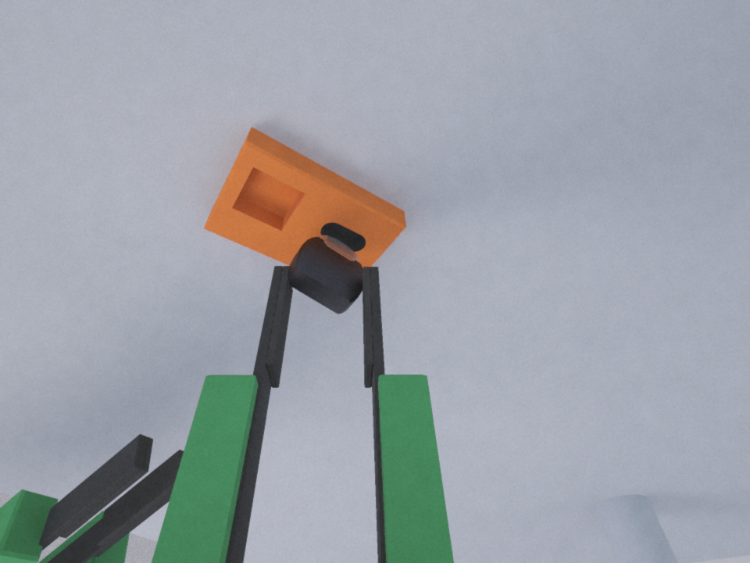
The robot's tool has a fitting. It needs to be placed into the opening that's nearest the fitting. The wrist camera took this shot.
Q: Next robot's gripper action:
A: Swing the fitting's tail end 11° right and 7° farther from the camera, pivoting on its tip. Move the fitting 0.002 m right and 0.003 m closer to the camera. Then push it straight in.
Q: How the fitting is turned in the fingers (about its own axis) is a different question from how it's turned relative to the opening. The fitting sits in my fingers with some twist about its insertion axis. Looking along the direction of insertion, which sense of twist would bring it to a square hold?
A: Counterclockwise
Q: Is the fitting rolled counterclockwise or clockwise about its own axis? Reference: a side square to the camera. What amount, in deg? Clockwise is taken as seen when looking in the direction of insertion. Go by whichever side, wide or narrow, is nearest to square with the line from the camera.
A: 12° clockwise
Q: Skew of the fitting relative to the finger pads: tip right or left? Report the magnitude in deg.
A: 11° right
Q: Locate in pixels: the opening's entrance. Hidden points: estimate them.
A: [343, 237]
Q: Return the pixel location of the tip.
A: [339, 245]
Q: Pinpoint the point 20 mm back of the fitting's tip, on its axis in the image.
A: [327, 273]
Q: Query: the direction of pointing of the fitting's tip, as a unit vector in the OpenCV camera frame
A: [0.16, -0.58, 0.80]
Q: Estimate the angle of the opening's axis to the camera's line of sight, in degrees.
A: 39
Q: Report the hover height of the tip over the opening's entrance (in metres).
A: 0.002
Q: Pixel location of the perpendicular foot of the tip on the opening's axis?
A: [343, 240]
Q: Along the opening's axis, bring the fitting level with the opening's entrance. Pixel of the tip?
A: [339, 242]
